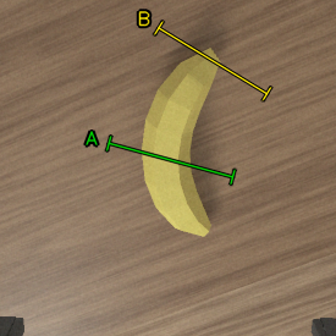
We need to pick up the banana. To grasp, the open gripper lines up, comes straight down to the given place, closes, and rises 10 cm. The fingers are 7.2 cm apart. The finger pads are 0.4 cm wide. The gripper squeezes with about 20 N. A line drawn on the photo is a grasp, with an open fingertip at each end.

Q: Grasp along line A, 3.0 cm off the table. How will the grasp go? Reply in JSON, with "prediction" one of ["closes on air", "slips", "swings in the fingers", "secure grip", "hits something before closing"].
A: {"prediction": "closes on air"}
